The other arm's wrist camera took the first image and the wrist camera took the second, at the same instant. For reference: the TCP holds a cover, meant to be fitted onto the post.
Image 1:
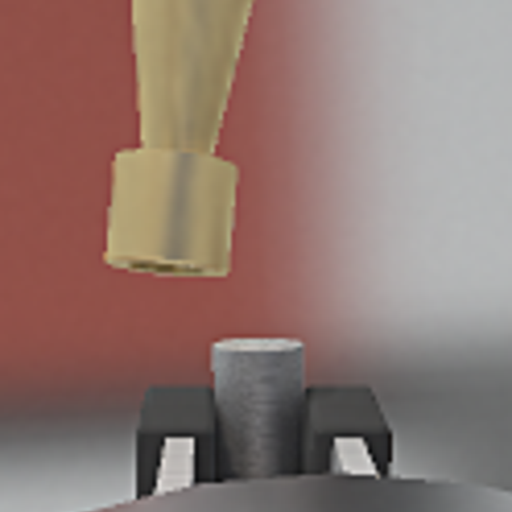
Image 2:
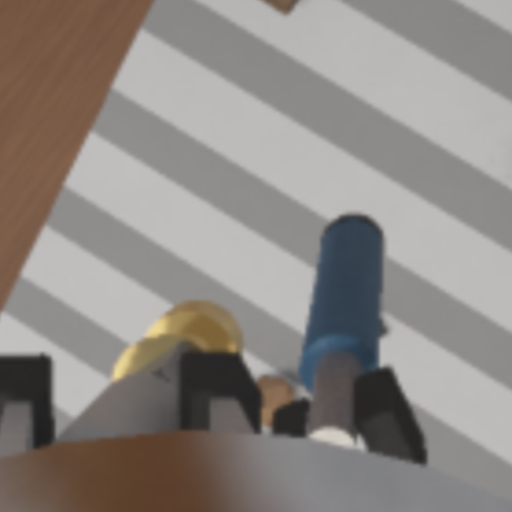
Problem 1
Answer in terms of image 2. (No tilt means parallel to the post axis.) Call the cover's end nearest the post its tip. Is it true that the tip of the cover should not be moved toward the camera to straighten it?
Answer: No
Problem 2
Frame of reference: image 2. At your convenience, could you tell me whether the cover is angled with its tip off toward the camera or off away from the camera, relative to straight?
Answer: Away
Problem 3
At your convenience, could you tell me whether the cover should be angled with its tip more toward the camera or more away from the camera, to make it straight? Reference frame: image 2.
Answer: Toward
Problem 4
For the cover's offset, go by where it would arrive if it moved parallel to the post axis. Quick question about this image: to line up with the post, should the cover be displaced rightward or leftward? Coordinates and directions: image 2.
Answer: It should be displaced rightward.
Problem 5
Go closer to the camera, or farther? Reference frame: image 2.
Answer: Farther.
